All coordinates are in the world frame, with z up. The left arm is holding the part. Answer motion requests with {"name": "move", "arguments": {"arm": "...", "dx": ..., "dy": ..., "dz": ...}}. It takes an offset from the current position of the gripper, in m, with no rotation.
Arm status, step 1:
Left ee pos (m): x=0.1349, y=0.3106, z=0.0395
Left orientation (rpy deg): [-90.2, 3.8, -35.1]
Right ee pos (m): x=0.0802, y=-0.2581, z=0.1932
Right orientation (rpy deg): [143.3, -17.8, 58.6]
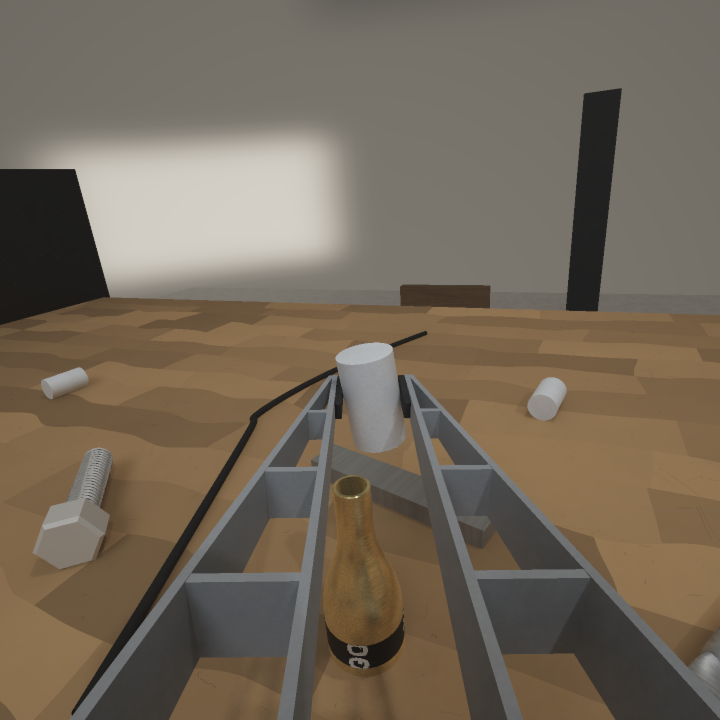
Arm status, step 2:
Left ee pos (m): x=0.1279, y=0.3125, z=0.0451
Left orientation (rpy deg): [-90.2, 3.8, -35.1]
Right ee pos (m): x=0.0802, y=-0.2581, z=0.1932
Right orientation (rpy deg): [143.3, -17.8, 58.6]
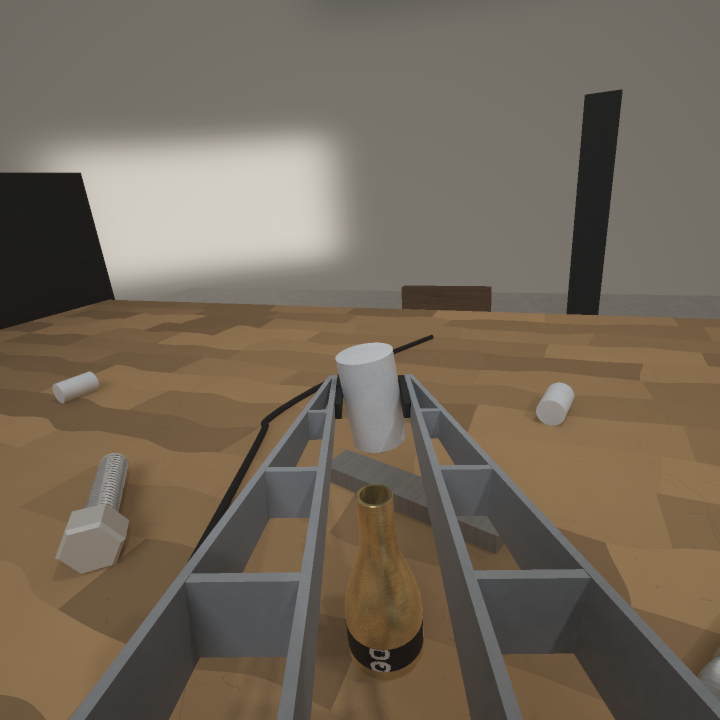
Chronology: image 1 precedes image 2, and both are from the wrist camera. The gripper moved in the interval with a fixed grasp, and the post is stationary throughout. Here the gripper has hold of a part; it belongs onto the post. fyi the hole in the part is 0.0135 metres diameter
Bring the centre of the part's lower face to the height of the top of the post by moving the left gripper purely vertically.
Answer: {"name": "move", "arguments": {"arm": "left", "dx": 0.0000, "dy": 0.0000, "dz": -0.0114}}
